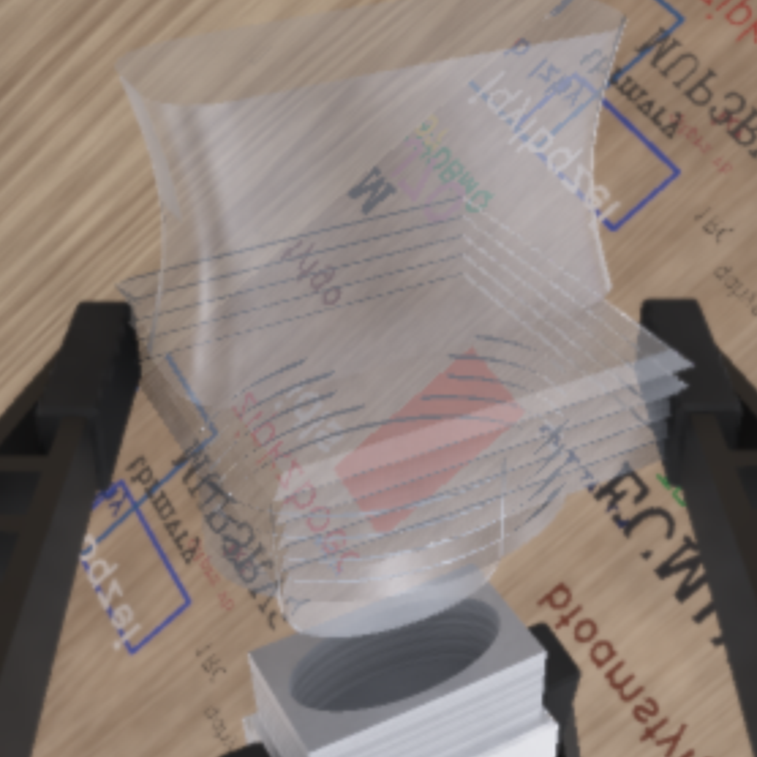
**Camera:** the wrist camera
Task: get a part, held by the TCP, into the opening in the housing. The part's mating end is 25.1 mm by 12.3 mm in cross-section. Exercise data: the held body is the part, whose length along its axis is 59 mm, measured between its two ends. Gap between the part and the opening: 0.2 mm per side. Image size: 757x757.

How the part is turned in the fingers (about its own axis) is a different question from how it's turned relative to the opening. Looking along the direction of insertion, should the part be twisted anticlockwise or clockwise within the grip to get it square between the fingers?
clockwise
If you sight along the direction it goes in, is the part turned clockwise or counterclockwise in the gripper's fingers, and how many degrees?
Counterclockwise, 27 degrees
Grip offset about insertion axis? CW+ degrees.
-27°
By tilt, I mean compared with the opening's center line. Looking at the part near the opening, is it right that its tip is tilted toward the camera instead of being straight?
Yes
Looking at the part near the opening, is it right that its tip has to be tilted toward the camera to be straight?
No
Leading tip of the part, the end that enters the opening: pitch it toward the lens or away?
Away
